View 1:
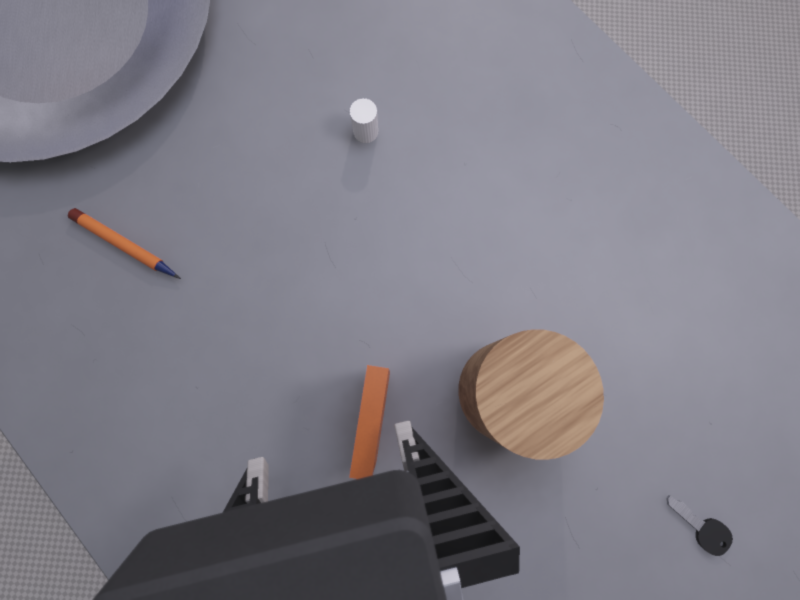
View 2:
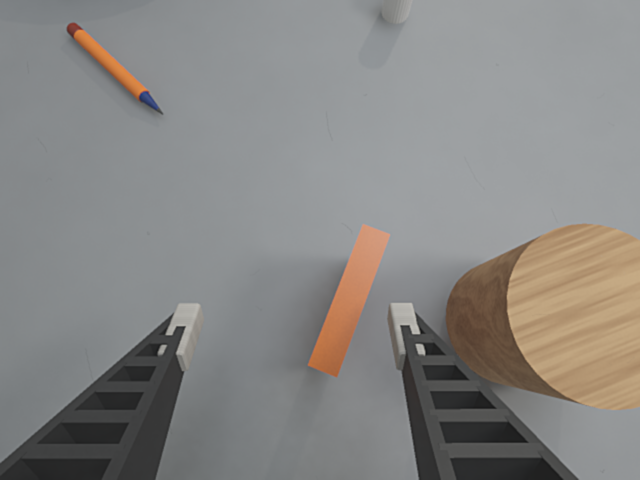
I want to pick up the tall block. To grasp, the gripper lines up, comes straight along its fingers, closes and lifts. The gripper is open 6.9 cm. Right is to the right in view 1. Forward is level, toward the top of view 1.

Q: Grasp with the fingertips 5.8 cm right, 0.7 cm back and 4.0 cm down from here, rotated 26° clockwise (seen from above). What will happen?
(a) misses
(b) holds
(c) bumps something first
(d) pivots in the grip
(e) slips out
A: c
